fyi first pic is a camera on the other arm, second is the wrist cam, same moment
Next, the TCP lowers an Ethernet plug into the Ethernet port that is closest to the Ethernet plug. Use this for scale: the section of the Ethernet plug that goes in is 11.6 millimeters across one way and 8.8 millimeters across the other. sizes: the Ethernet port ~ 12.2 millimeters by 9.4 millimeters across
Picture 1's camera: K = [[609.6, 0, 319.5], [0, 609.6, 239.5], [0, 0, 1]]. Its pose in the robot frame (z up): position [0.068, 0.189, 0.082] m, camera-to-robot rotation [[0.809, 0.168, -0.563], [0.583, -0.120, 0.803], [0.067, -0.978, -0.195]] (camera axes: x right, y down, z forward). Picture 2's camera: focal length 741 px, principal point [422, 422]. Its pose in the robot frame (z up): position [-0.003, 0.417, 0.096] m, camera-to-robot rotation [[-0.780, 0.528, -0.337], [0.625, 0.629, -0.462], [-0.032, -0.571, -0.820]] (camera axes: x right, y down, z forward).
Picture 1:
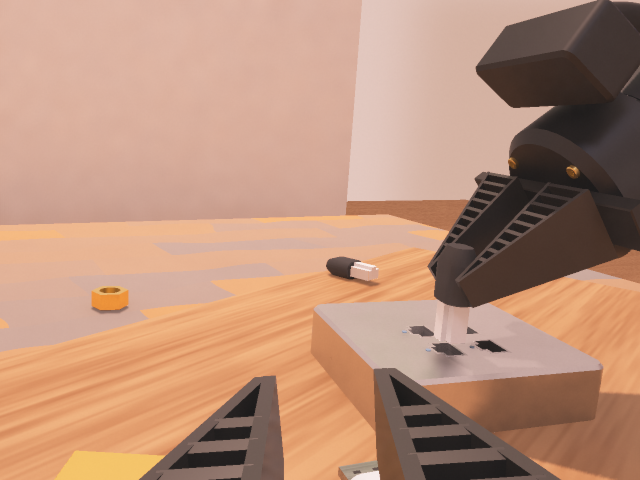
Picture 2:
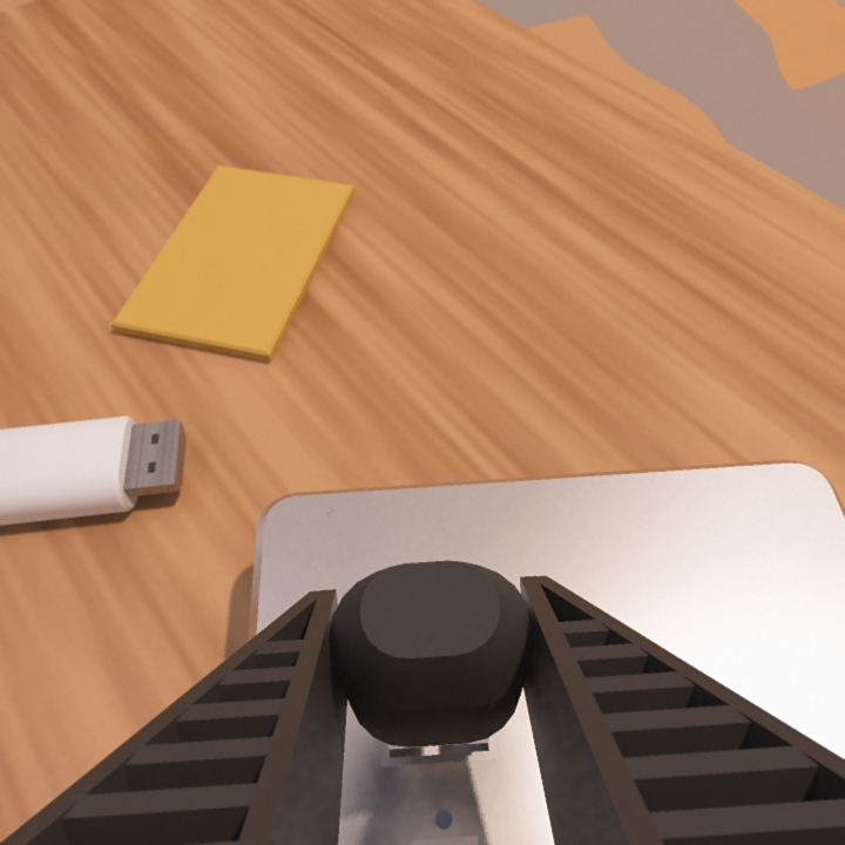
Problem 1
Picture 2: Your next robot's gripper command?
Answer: It's lined up and straight, so slide it straight in.
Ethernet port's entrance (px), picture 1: [447, 349]
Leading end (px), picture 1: [449, 338]
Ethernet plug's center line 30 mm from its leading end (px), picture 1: [458, 261]
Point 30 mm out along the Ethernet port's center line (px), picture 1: [456, 272]
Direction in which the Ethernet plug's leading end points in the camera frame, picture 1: [-0.07, 0.98, 0.19]
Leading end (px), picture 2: [436, 716]
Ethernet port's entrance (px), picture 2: [437, 723]
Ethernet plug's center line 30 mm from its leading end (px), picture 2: [431, 632]
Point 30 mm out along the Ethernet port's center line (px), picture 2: [432, 645]
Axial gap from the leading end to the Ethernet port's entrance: 4.3 mm
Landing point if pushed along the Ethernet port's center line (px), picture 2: [437, 725]
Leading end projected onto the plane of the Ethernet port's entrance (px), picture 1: [448, 349]
